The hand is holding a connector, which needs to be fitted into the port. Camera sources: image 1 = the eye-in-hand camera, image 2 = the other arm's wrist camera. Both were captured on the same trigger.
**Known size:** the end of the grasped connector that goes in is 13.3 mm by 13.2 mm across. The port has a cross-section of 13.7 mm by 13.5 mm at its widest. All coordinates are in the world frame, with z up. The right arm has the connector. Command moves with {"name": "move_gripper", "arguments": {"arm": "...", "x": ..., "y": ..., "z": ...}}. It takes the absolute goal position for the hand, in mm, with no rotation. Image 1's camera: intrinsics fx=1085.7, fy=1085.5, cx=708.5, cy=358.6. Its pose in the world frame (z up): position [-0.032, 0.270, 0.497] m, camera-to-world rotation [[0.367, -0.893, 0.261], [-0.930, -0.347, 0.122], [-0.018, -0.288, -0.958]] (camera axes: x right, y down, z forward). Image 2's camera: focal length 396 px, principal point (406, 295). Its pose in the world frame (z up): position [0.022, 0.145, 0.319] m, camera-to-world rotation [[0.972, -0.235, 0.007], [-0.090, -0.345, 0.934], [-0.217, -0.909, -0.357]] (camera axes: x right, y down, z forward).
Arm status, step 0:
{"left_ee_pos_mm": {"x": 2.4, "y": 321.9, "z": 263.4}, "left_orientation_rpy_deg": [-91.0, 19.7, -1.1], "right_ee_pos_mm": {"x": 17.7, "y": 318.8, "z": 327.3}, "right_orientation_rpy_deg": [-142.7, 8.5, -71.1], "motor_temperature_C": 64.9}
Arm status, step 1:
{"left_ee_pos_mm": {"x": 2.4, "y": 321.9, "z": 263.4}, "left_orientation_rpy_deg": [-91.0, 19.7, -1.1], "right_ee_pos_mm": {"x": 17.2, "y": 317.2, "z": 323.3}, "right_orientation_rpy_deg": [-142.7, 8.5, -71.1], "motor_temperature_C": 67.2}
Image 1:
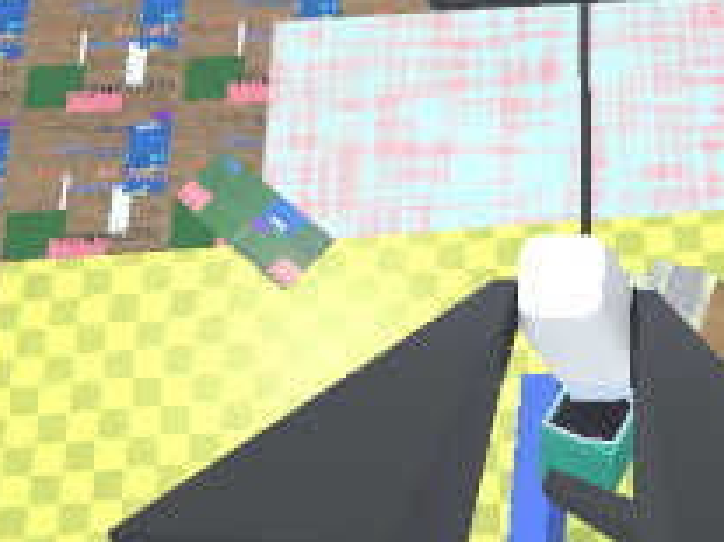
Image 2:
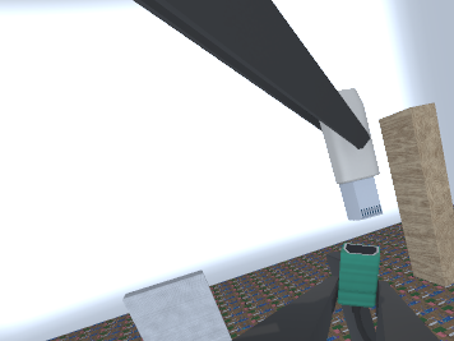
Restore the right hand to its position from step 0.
{"name": "move_gripper", "arguments": {"arm": "right", "x": 17.7, "y": 318.8, "z": 327.3}}
